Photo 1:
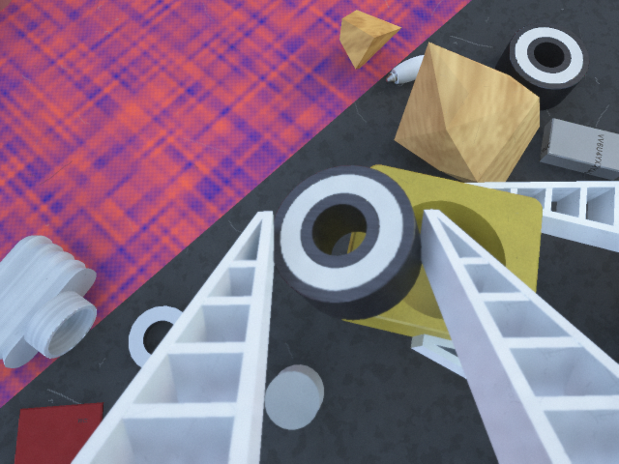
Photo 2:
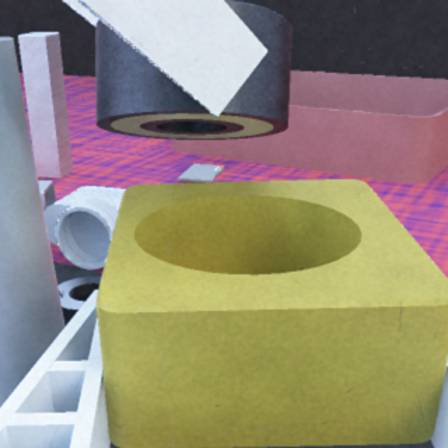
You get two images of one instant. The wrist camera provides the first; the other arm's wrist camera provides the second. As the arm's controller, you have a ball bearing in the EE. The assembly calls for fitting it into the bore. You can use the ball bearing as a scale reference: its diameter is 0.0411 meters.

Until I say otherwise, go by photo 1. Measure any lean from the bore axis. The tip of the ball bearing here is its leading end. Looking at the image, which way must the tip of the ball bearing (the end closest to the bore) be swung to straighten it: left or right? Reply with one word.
left
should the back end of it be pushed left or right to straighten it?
right
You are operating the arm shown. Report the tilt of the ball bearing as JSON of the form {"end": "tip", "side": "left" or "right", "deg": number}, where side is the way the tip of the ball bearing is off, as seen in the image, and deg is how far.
{"end": "tip", "side": "right", "deg": 19}
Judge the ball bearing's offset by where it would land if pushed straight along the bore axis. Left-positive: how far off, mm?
32 mm
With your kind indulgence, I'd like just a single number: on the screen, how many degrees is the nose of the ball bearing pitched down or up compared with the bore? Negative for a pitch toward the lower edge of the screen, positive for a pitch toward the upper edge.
-7°
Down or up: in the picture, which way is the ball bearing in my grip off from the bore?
down
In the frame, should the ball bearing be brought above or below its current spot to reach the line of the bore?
Above
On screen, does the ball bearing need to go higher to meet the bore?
Yes
